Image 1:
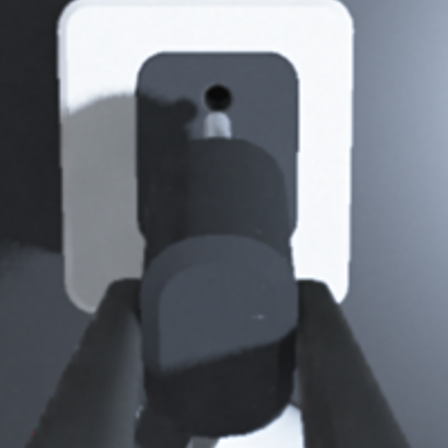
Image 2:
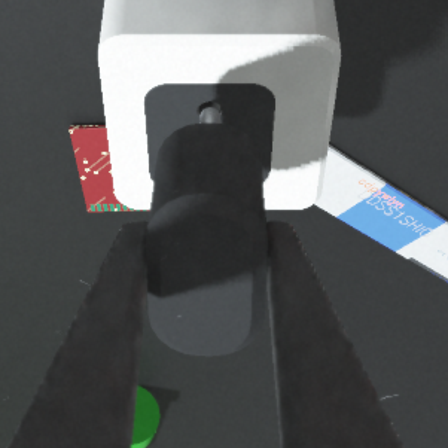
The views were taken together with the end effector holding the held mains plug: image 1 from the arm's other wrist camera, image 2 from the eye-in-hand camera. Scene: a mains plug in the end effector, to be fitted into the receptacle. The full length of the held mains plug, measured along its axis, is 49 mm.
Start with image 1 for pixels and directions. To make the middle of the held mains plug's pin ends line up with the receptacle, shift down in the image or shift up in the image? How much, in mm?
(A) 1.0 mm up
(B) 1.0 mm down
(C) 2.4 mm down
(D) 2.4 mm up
D

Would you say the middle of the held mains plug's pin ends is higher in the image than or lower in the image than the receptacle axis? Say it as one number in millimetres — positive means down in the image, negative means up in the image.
2.4

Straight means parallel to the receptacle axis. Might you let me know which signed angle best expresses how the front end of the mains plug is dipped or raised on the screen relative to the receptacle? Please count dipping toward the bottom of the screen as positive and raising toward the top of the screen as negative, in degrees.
-19.8°

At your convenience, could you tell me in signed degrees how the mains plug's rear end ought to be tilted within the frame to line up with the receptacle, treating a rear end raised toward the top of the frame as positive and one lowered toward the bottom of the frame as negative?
+19.8°

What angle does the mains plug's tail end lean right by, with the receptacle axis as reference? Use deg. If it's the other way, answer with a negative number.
0.7

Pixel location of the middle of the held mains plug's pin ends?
x=216, y=172

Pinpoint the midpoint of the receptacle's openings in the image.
x=217, y=152

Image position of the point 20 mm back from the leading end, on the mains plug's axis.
x=217, y=236

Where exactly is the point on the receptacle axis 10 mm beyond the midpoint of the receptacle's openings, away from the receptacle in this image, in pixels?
x=217, y=161

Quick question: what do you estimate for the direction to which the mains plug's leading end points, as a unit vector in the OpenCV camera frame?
[-0.01, -0.50, 0.86]

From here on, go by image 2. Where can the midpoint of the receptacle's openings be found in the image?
x=209, y=139

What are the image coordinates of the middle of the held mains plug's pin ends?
x=210, y=153

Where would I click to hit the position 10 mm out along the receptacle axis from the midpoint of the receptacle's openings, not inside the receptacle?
x=209, y=173

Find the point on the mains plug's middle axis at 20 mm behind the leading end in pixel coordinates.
x=208, y=200

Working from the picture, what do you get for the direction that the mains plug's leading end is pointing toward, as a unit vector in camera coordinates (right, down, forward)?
[0.01, -0.46, 0.89]

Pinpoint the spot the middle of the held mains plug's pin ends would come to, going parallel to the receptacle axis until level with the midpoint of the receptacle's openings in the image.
x=210, y=132

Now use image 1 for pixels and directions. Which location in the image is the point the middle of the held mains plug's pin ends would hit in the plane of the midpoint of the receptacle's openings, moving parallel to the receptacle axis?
x=216, y=165

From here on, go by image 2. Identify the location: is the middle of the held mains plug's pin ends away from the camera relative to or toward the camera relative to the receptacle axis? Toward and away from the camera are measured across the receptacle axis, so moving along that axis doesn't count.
Toward

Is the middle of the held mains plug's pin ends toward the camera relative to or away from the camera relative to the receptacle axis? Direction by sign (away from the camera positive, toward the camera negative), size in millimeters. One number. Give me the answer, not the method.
-2.4
